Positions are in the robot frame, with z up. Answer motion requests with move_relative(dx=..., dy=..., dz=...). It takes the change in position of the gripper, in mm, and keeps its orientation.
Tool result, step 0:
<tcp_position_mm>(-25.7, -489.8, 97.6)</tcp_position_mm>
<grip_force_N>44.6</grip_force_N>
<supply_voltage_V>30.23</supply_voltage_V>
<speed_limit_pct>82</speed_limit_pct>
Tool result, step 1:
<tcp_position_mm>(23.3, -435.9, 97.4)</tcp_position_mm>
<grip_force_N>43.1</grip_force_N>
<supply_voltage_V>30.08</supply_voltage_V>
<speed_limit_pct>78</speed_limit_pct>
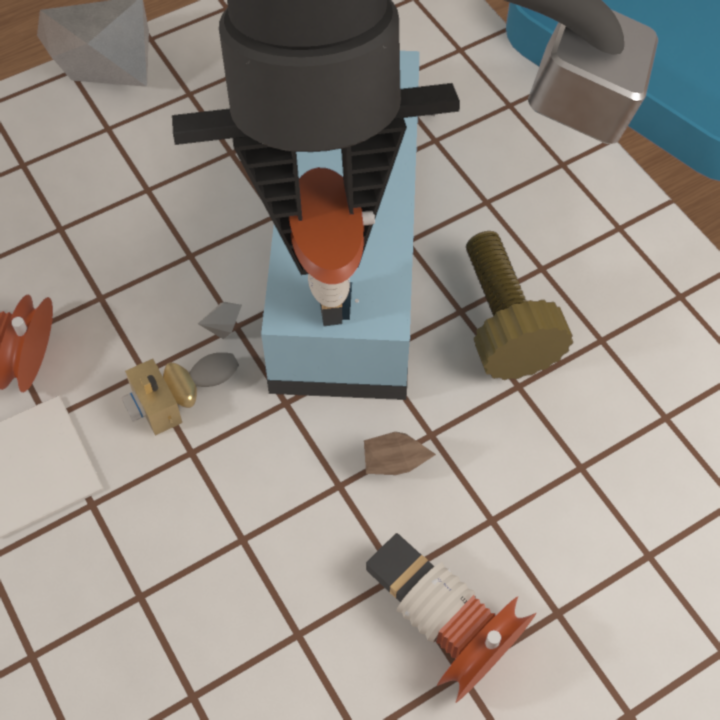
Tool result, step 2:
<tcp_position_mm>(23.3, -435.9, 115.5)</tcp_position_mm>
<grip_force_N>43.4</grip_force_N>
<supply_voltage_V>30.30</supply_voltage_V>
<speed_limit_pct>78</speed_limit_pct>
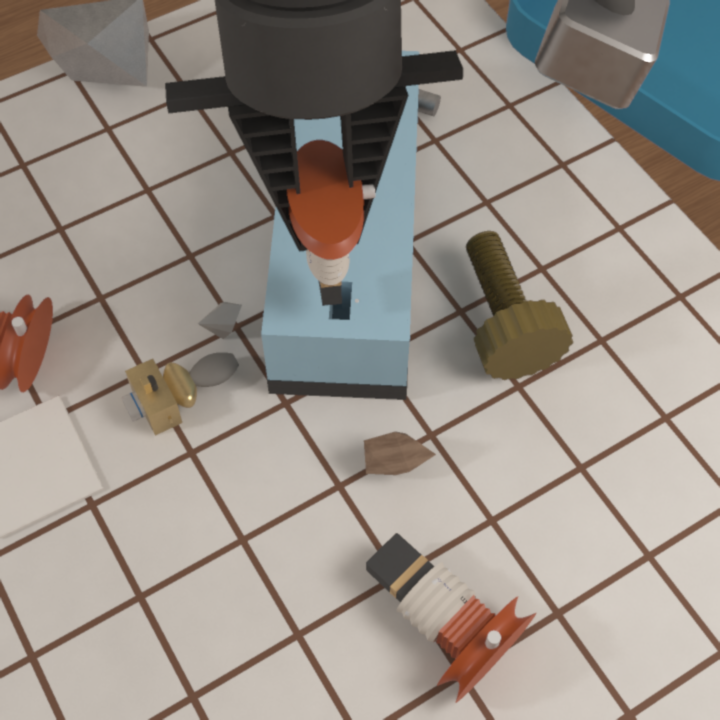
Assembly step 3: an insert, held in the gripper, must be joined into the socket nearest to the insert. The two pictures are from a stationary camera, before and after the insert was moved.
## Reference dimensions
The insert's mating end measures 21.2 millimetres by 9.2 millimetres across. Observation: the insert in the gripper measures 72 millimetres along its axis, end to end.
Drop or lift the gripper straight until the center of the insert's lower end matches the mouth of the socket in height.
move_relative(dx=0.0, dy=0.0, dz=-18.3)

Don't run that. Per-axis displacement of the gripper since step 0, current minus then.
(49.0, 53.9, 17.9)
